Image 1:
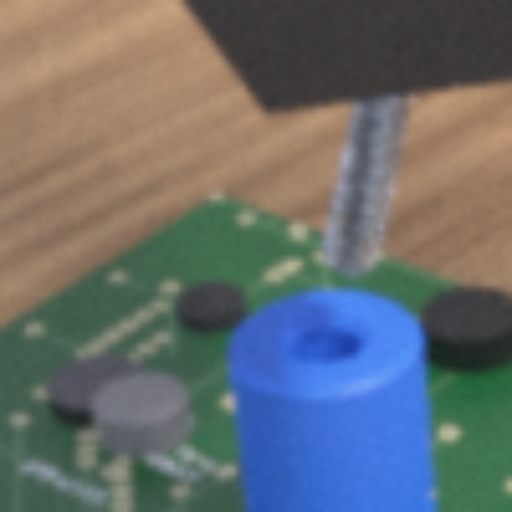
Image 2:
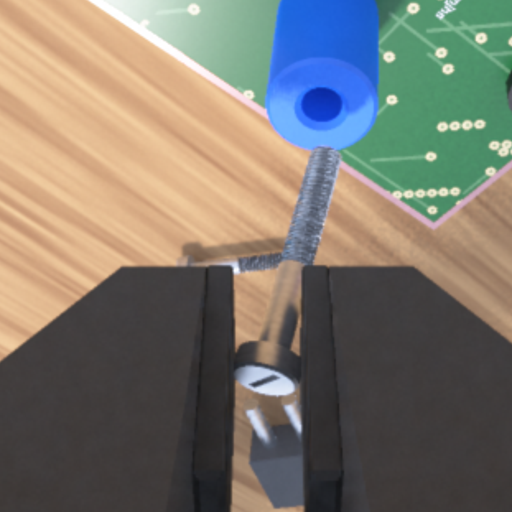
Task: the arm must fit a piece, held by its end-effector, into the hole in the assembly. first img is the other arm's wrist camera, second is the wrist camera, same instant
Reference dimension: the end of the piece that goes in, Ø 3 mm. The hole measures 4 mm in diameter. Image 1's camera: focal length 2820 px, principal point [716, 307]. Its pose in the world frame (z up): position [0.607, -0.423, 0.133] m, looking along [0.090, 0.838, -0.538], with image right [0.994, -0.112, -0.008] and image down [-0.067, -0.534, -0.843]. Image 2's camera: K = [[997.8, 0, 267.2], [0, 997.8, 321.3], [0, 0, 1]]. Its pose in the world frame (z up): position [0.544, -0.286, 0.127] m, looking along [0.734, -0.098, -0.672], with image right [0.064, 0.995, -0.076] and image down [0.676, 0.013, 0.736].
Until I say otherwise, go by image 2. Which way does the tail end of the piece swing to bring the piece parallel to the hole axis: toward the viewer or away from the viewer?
toward
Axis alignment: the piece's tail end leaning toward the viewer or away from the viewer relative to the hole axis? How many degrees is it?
15 degrees away
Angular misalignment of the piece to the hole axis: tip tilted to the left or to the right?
right
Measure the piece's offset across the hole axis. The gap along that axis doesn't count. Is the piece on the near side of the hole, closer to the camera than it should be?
No
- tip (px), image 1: [348, 256]
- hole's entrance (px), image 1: [324, 338]
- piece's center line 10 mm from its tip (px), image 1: [379, 117]
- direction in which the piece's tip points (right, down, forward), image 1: [-0.25, 0.72, 0.65]
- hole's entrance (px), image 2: [321, 108]
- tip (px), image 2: [326, 154]
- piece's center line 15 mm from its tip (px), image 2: [288, 291]
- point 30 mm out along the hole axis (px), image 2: [305, 347]
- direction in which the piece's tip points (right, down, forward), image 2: [0.24, -0.86, 0.45]
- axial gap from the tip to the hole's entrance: 4.8 mm
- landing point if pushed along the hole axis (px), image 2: [328, 123]
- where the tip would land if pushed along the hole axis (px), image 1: [355, 330]
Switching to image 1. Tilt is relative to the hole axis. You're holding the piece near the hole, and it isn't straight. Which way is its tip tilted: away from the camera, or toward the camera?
away
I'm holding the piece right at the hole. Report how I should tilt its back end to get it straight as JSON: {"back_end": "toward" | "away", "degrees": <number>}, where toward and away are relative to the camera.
{"back_end": "away", "degrees": 12}
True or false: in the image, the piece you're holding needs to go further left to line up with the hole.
True
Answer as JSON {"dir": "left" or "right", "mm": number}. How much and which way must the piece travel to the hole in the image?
{"dir": "left", "mm": 1.7}
